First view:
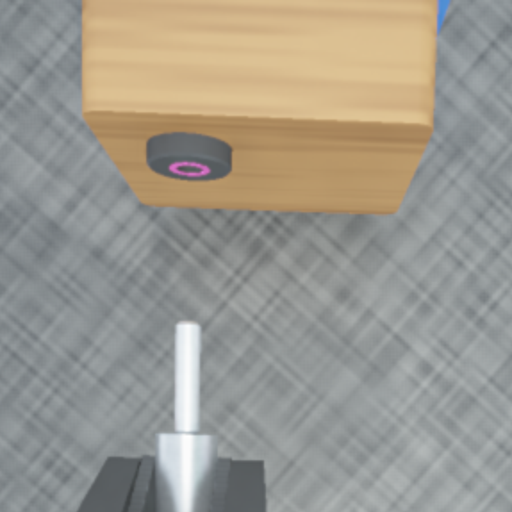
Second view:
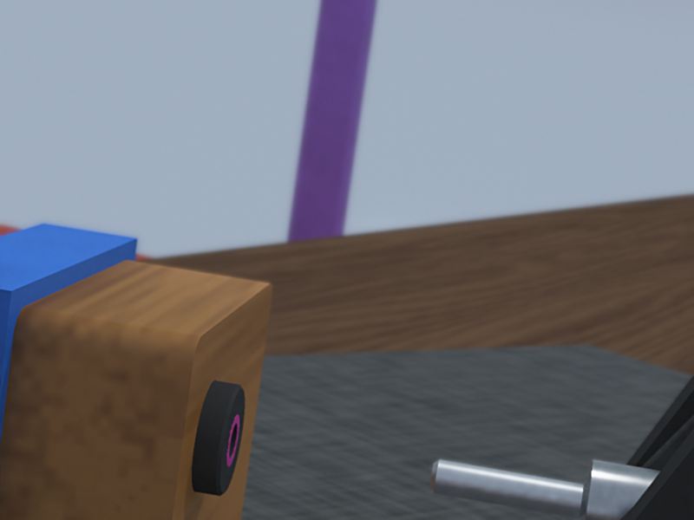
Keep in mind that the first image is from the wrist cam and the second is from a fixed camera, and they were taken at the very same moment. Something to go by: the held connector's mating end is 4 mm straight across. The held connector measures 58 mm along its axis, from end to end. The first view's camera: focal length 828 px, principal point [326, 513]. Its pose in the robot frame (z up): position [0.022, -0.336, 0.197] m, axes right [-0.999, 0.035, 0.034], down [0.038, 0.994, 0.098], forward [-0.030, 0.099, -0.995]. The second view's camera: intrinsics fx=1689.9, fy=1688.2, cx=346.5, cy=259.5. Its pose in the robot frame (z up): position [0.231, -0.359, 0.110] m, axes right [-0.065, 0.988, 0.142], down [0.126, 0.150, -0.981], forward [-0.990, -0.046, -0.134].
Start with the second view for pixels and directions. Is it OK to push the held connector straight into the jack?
Yes. It's lined up and straight, so slide it straight in.
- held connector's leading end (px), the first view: [188, 322]
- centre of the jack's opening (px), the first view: [189, 169]
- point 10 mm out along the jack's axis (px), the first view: [188, 234]
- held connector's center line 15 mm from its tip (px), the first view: [187, 416]
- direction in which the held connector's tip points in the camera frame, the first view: [0.03, -0.99, -0.10]
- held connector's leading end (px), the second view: [431, 475]
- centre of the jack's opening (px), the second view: [232, 440]
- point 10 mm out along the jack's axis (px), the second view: [316, 455]
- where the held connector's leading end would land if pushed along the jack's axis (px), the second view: [232, 441]
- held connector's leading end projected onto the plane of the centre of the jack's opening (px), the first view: [189, 169]
